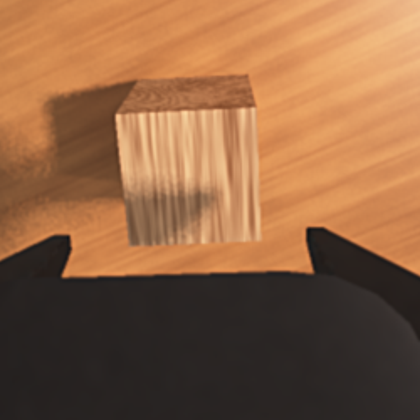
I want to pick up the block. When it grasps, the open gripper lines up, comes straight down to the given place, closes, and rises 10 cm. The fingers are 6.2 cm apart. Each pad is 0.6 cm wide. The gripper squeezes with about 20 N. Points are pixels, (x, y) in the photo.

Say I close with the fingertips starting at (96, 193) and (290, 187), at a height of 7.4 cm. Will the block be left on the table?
Yes.
